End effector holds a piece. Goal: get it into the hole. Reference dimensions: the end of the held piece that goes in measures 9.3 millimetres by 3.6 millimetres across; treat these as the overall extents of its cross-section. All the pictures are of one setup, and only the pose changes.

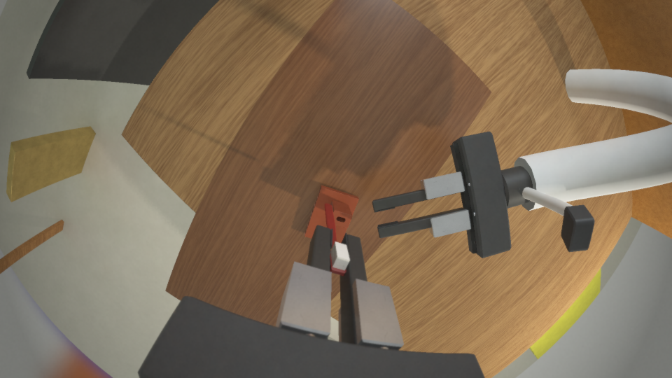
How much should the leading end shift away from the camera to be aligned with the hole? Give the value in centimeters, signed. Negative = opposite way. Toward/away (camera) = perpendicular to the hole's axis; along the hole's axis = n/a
2.23
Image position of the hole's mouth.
[340, 219]
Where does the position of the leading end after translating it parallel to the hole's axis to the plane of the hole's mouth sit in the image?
[328, 204]

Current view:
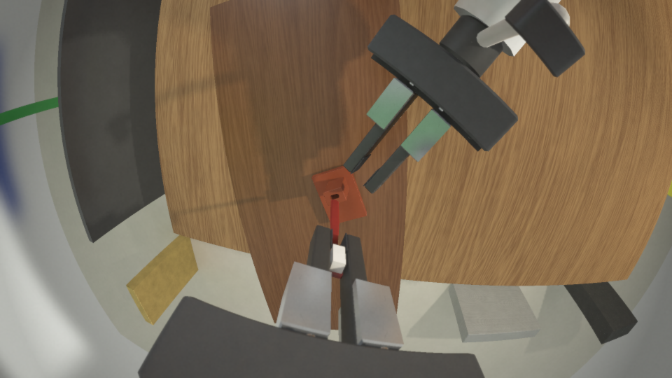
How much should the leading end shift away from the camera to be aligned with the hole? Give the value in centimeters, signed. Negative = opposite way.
-0.11
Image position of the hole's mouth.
[334, 196]
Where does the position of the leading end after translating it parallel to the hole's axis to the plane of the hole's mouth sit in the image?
[335, 198]
